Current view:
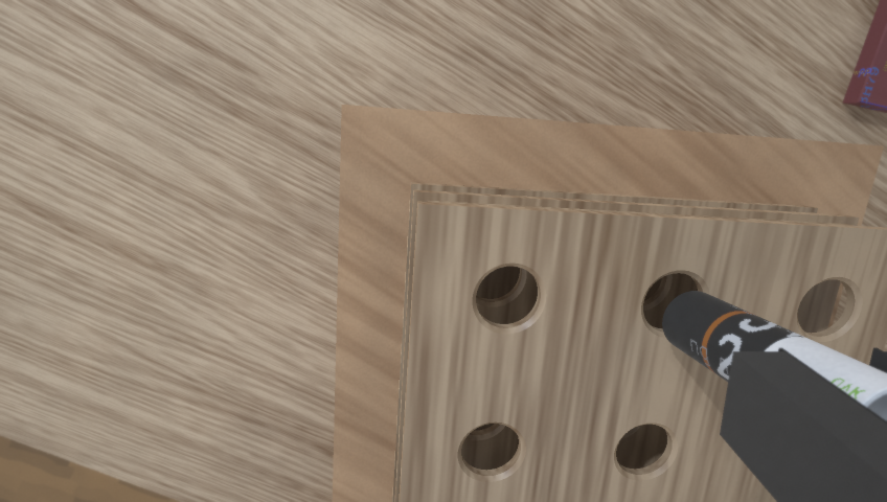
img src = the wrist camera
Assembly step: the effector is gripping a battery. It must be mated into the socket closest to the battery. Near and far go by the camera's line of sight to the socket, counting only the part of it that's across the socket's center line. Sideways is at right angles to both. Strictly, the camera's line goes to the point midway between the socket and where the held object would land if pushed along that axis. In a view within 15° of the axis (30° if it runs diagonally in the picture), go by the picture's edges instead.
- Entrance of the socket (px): [675, 304]
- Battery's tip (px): [690, 319]
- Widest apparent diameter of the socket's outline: 65 px
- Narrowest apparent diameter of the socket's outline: 55 px
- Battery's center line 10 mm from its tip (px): [716, 334]
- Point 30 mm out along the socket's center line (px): [761, 362]
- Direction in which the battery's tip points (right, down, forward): [-0.10, -0.19, 0.98]
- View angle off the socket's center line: 37°
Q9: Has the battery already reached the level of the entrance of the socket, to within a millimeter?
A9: No
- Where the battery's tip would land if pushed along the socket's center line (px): [676, 310]
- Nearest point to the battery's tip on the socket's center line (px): [689, 314]
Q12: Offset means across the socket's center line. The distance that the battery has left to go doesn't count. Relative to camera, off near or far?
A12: Far
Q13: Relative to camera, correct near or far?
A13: Near
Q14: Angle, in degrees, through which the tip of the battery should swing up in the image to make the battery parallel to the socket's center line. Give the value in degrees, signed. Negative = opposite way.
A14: 4
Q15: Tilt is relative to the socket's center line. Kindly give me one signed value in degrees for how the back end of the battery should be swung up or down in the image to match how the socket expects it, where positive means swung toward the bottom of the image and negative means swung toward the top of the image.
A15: +4°
